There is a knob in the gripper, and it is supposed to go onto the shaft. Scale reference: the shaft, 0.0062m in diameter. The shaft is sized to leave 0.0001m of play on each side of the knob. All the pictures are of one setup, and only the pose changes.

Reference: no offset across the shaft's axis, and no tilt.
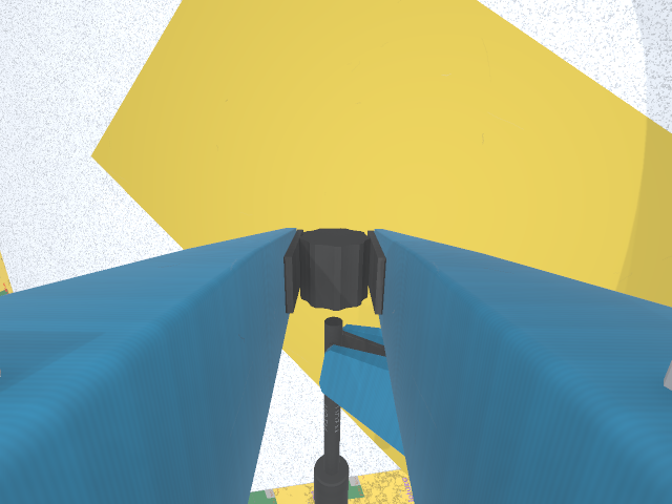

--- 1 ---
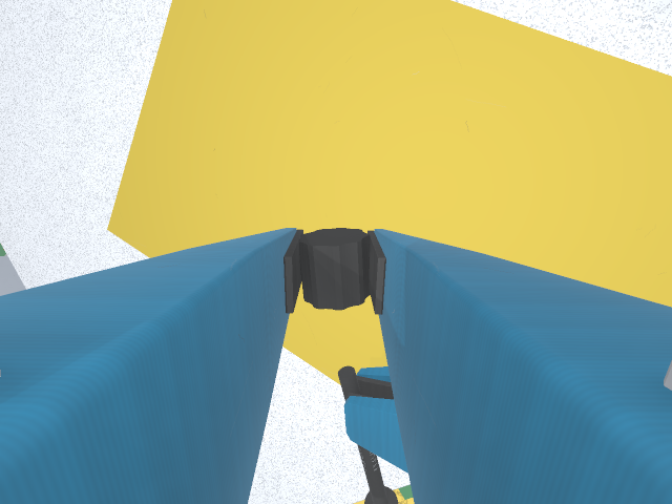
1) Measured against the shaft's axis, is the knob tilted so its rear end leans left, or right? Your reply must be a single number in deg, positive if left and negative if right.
-9
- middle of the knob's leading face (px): x=337, y=294
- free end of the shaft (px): x=346, y=371
